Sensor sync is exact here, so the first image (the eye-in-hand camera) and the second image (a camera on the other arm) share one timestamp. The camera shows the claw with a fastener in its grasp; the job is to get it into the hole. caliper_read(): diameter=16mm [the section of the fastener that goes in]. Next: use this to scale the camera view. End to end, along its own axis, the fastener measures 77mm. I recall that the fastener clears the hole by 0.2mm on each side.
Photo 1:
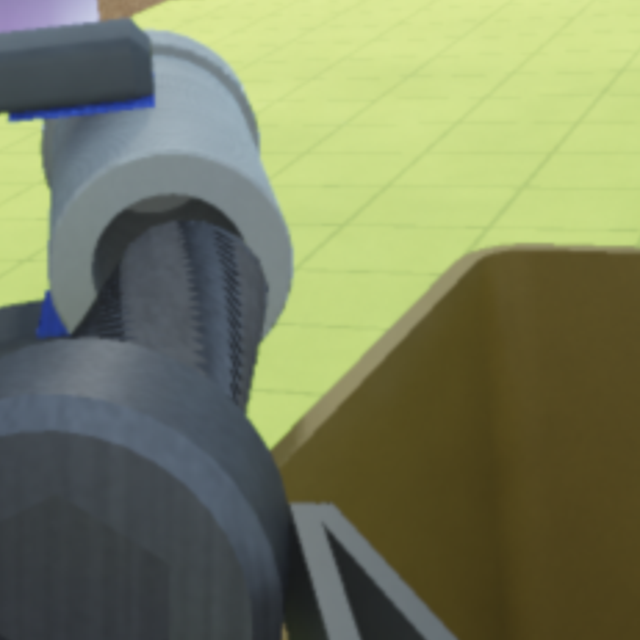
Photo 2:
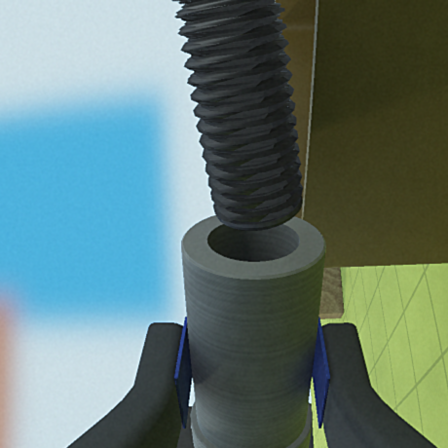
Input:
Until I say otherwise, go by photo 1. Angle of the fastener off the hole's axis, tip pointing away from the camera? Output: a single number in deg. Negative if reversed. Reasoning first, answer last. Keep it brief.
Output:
Tip at (190, 293)
50 mm back along its center line: (123, 455)
If it were straight, that would be at (237, 538)
The difference has a component of 93.6 px closer to the camera
At about 12.63 px/mm, that's 93.6 / 12.63 = 7.4 mm
Its rear end leans asin(7.4 / 50) = 9° that way, so its tip points farther from the camera
Final answer: 9
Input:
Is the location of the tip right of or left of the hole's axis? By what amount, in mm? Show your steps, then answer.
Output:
Tip at (190, 293), hole at (170, 268)
Gap along the axis ≈ 5.5 mm
Pushed straight in, it lands at (186, 275)
Its miss has a component of 14.5 px right
Scale that way ≈ 9.65 px/mm
Offset = 14.5 / 9.65 = 1.5 mm
Final answer: 1.5 mm right
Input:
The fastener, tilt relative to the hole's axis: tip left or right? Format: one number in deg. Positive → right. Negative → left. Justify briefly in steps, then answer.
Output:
Tip at (190, 293)
50 mm back along its center line: (123, 455)
If it were straight, that would be at (237, 538)
The difference has a component of 97.5 px left
At about 13.98 px/mm, that's 97.5 / 13.98 = 7.0 mm
Its rear end leans asin(7.0 / 50) = 8° that way, so its tip points right
Final answer: 8
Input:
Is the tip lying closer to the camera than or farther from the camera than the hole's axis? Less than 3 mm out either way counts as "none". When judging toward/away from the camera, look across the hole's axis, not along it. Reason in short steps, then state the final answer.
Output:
Photo 1: tip at (190, 293), hole at (170, 268)
Photo 2: tip at (259, 206), hole at (253, 238)
Let g be the gap along the axis, d the offset away from photo 1's camera, and s the offset to the right in photo 1
s ≈ 1.5 mm
In photo 1 it looks 2.8 mm out along the axis: 0.34 g + 0.94 d - 0.01 s = 2.8
In photo 2 it looks 5.6 mm out along the axis: 0.89 g + 0.03 d + 0.46 s = 5.6
Solving: g = 5.5 mm, d = 1.0 mm
Final answer: none
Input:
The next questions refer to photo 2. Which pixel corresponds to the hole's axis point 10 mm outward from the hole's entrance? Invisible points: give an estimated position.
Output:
(254, 185)
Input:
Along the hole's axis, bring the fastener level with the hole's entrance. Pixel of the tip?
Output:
(258, 234)
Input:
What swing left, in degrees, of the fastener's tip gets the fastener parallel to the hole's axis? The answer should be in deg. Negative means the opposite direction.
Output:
8
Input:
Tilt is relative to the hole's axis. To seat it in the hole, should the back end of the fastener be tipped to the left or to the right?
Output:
right
